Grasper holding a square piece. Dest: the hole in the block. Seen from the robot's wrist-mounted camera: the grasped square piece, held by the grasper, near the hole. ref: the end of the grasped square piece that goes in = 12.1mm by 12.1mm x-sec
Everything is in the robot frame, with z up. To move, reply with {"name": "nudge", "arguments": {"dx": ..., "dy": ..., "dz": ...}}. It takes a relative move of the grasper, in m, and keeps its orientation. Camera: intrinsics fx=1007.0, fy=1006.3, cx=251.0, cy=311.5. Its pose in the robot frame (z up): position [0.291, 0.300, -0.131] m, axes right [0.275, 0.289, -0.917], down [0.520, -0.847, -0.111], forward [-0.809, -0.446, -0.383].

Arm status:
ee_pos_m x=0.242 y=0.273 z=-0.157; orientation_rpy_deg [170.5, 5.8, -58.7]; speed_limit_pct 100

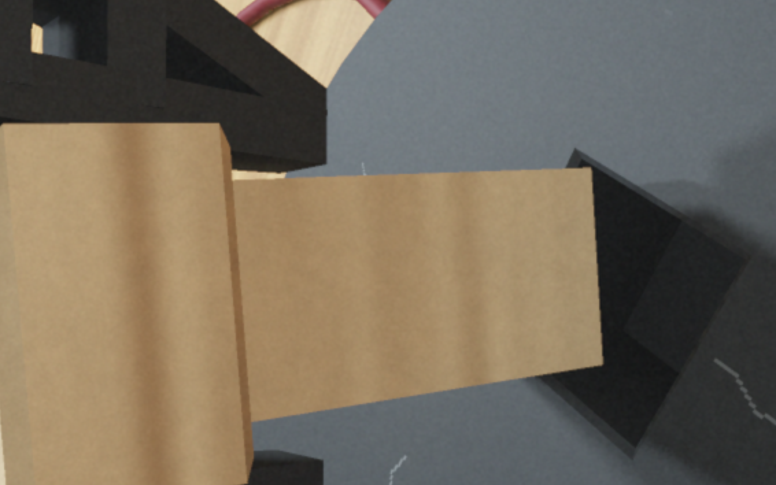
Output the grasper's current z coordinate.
-0.157

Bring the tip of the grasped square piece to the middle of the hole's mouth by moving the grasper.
{"name": "nudge", "arguments": {"dx": 0.004, "dy": 0.000, "dz": -0.003}}

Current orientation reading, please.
[170.5, 5.8, -58.7]
